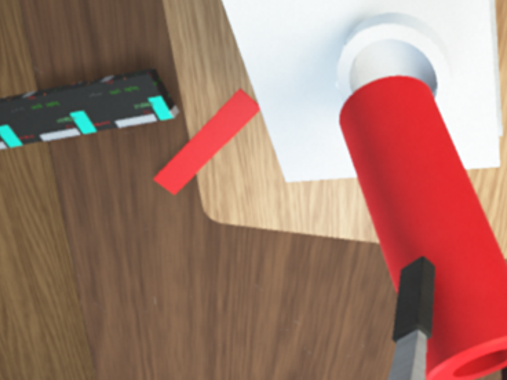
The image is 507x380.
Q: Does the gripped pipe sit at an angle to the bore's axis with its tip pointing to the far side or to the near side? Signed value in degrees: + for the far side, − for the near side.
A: -17
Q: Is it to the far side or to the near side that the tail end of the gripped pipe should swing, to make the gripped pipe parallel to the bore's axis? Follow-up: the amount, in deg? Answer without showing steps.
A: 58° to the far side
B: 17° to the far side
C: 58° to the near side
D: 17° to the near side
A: D
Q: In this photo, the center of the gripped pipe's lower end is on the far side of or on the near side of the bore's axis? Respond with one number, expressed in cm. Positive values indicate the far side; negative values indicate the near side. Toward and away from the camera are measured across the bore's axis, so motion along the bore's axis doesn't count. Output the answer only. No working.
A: -0.24
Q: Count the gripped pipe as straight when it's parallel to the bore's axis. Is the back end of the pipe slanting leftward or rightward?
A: It slants rightward.
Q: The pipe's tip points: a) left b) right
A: a
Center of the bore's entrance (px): [393, 83]
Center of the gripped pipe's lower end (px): [387, 112]
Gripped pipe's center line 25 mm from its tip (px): [409, 169]
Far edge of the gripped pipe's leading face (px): [371, 145]
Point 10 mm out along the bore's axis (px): [390, 94]
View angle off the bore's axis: 24°
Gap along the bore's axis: 2.98 cm
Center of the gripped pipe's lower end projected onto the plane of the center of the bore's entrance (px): [396, 78]
